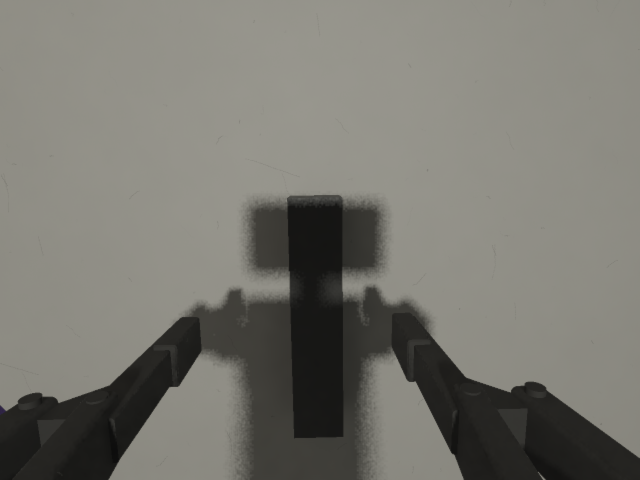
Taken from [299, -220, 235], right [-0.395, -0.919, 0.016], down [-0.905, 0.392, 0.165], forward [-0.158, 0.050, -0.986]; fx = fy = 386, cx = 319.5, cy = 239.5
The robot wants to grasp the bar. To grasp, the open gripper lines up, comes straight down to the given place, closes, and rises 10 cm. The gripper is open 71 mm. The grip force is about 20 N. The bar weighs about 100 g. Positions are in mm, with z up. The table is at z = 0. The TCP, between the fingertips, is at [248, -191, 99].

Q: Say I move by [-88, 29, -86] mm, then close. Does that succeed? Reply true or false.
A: true

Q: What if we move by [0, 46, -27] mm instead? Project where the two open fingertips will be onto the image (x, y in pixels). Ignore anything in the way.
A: [125, 349] and [284, 345]

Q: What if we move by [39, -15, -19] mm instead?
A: [206, 217] and [382, 215]

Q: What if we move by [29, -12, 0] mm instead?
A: [194, 252] and [391, 248]

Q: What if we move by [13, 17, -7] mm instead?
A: [152, 314] and [336, 311]
